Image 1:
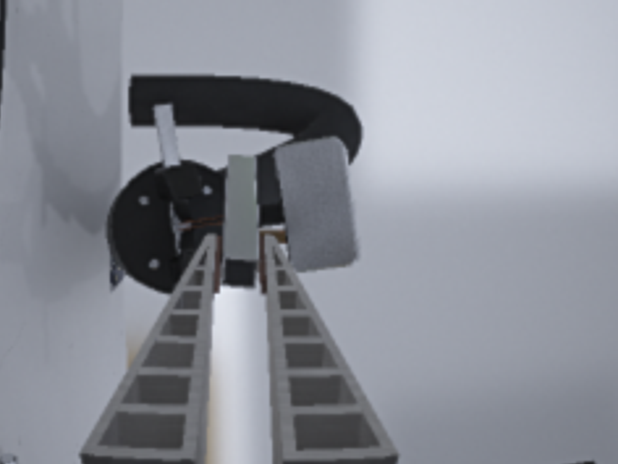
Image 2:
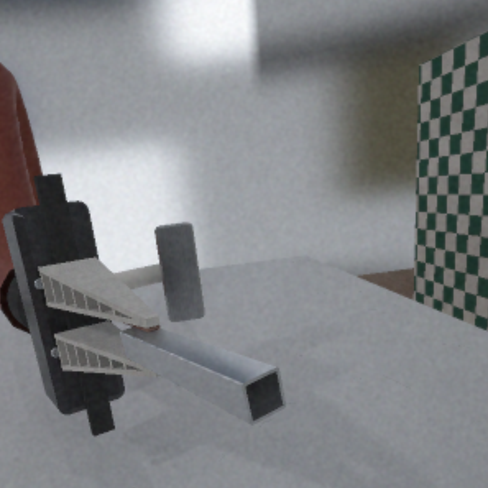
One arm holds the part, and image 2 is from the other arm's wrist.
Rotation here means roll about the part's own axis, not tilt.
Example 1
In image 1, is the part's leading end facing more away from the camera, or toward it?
Away

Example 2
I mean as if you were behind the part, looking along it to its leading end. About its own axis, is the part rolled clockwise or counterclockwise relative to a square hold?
Clockwise
